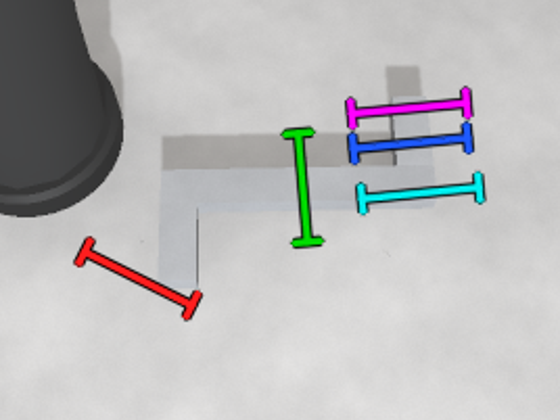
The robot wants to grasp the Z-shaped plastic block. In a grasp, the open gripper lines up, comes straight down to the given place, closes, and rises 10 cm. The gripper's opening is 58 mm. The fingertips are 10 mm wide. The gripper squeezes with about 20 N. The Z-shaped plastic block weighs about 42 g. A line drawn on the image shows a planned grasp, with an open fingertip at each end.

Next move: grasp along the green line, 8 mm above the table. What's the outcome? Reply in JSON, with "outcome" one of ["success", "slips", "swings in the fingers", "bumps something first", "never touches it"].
{"outcome": "success"}
